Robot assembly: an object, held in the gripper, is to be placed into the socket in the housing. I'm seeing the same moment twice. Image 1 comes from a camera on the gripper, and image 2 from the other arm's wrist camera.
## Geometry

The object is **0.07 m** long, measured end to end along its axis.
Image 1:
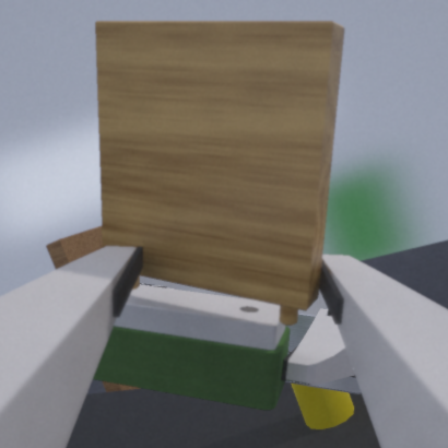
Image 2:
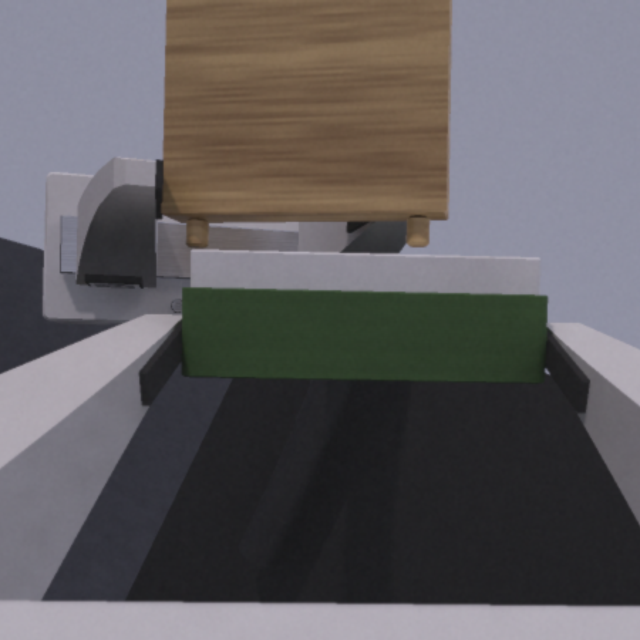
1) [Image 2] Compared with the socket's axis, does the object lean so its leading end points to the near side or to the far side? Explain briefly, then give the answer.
Leading end at (304, 246)
30 mm back along its center line: (307, 105)
If it were straight, that would be at (306, 101)
The difference has a component of 3.2 px to the far side
At about 1.3 px/mm, that's 3.2 / 1.3 = 2.5 mm
Its tail end leans asin(2.5 / 30) = 5° that way, so its leading end points to the near side
Answer: Near side
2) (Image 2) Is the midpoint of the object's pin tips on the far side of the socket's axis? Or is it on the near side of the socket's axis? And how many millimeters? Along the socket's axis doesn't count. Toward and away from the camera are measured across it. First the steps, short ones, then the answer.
Image 2: leading end at (304, 246), socket at (366, 256)
Image 1: leading end at (204, 304), socket at (168, 298)
Let g be the gap along the axis, d the offset away from image 2's camera, and s the offset to the right in image 2
s ≈ -12.8 mm
In image 2 it looks 1.6 mm out along the axis: 1.0 g - 0.05 d = 1.6
In image 1 it looks 9.7 mm across the axis (right is positive): -0.32 d - 0.95 s = 9.7
Solving: g = 2.0 mm, d = 7.7 mm
Answer: Far side, 7.7 mm
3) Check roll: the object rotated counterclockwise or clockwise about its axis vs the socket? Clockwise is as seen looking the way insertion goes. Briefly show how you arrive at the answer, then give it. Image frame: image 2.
Across its leading end, its midline runs from (187, 247) to (429, 246)
Matched to the socket, that would run from (179, 244) to (428, 249)
So it's rolled about 10° clockwise
Answer: Clockwise
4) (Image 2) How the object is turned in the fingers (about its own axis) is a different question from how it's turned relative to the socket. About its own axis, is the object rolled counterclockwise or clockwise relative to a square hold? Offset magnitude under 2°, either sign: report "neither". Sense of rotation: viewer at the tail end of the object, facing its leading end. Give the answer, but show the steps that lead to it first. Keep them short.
Across its leading end, its midline runs from (187, 247) to (429, 246)
Square in the fingers, that would run from (175, 238) to (421, 254)
So it's rolled about 26° clockwise
Answer: Clockwise
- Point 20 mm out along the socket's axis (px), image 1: (171, 230)
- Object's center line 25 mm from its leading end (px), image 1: (207, 214)
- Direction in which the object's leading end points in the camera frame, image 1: [-0.05, 0.95, 0.31]
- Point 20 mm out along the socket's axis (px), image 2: (368, 155)
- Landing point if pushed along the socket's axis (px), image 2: (304, 256)
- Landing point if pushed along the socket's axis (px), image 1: (204, 311)
